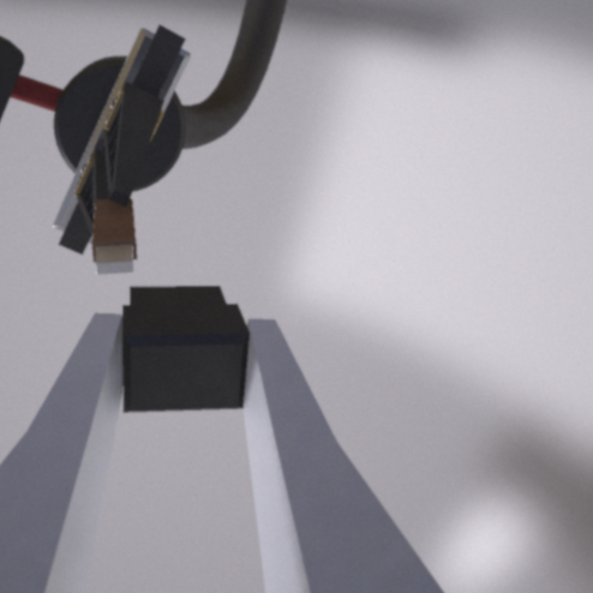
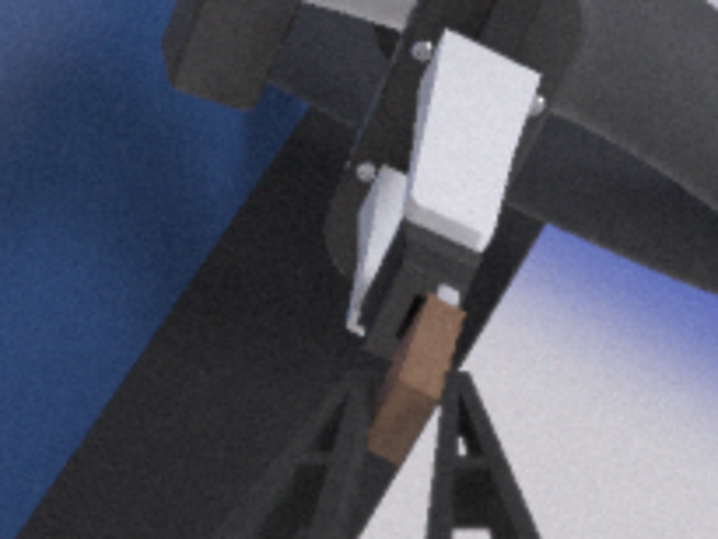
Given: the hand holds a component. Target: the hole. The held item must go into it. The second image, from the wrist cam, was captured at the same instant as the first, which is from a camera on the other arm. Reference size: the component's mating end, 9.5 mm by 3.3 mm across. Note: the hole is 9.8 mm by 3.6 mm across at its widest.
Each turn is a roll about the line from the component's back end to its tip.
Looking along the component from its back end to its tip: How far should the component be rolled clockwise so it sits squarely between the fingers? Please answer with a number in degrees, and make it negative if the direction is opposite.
-29

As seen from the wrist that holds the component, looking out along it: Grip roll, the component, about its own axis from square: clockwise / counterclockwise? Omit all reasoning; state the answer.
clockwise

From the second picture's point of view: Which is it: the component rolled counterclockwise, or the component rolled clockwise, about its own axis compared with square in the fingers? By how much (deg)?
clockwise, 29°

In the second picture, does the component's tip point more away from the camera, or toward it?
away

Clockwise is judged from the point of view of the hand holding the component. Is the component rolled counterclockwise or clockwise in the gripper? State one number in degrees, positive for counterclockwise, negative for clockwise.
-29
